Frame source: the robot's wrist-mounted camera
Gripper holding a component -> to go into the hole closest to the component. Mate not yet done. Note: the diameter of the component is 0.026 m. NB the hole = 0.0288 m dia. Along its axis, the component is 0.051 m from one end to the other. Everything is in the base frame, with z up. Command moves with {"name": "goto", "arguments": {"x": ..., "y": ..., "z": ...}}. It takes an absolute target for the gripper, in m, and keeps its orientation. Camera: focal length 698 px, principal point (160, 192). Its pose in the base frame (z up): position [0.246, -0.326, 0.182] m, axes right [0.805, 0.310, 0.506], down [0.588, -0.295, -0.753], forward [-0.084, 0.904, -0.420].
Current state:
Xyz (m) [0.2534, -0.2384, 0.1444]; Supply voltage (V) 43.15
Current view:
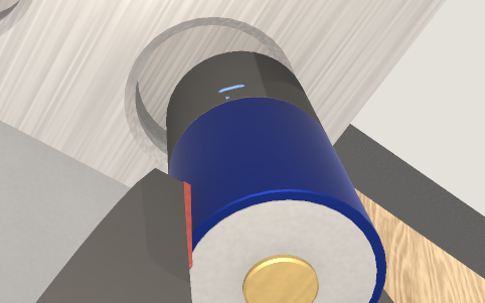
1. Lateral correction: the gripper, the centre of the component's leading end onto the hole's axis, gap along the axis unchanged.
{"name": "goto", "arguments": {"x": 0.2492, "y": -0.2399, "z": 0.1430}}
